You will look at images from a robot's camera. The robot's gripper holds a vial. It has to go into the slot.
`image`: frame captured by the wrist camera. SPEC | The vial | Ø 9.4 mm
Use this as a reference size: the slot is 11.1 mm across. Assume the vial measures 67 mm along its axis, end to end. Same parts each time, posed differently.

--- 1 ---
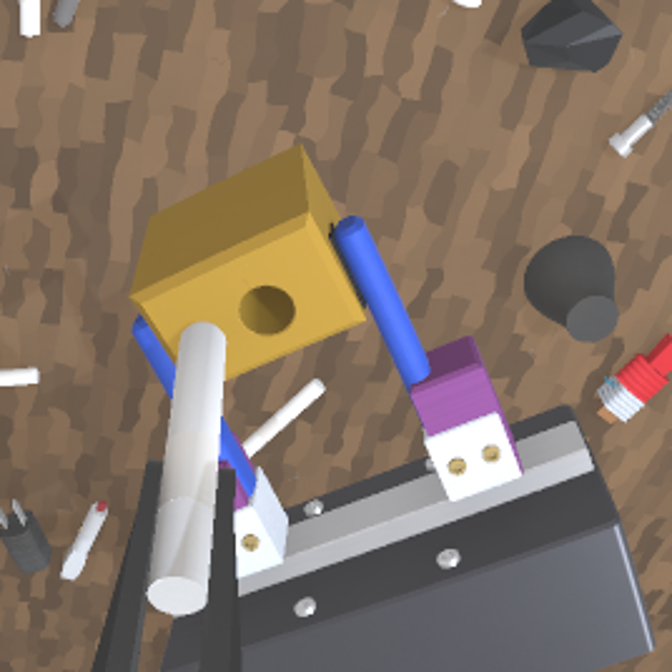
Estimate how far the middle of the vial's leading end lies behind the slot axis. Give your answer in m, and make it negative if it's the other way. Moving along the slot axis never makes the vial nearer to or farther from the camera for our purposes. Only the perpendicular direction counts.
0.0068

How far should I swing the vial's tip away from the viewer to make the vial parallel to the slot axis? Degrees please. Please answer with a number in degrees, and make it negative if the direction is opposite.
7

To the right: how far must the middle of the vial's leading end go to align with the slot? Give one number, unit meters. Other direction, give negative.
0.0123
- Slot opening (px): (266, 311)

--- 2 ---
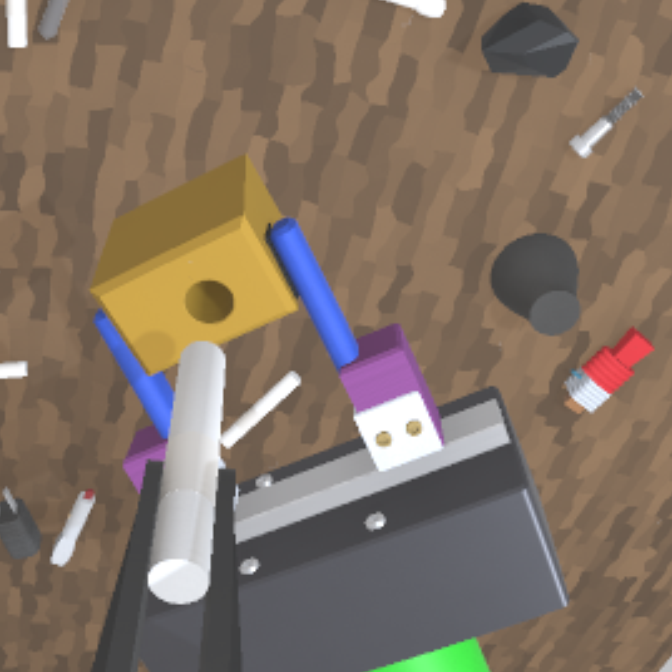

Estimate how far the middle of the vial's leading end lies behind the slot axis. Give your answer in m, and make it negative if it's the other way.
0.0000

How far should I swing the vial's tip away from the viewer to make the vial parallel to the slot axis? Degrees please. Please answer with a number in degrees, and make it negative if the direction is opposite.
0

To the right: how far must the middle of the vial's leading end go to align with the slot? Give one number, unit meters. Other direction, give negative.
0.0000
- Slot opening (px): (208, 302)

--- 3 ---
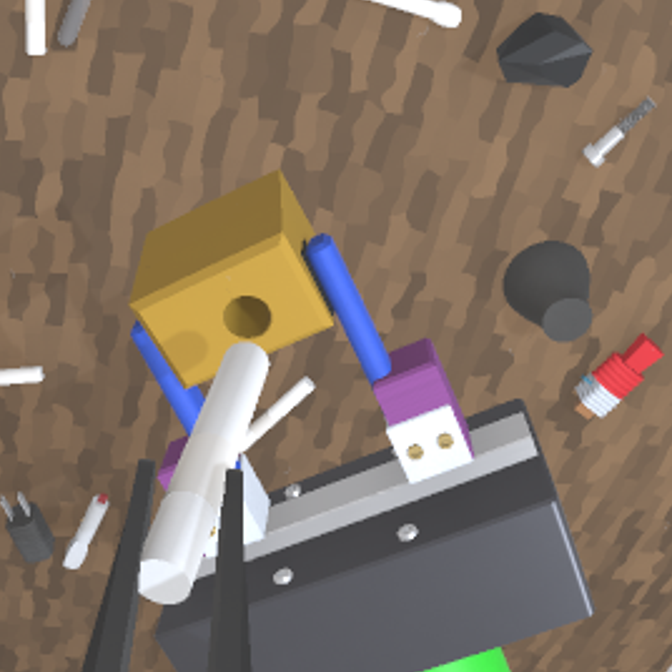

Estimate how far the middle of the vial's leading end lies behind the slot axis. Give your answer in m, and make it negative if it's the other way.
-0.0051

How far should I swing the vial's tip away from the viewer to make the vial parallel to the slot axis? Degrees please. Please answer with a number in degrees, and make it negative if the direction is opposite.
1

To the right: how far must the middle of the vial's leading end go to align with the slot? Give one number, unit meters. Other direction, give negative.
-0.0004
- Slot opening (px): (246, 317)
